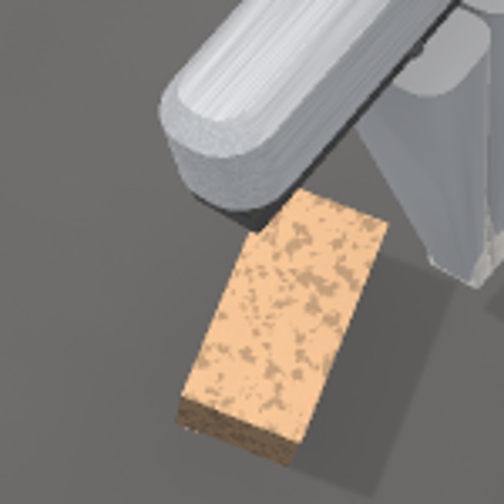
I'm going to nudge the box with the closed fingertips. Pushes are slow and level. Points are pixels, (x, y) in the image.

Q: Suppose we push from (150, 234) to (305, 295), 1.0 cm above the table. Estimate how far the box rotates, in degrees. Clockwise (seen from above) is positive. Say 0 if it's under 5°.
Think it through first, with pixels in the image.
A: In the image, it goes mostly right.
The center of mass is at (280, 324). Projected to the push's height, it's at (279, 328).
The push's line passes above the center of mass.
Pushing right, above the center of mass, turns it clockwise.
Answer: 36
